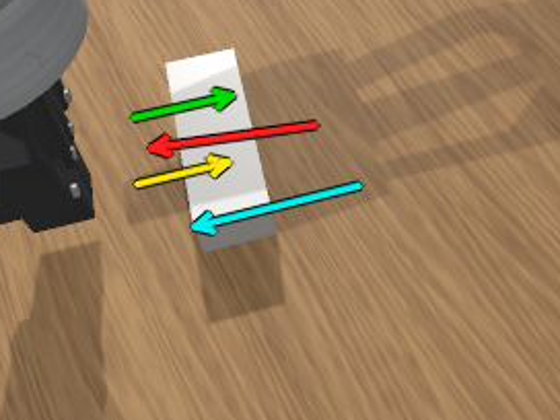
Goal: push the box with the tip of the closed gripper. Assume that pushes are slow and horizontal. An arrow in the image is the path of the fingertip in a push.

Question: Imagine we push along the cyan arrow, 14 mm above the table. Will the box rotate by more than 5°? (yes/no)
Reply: yes
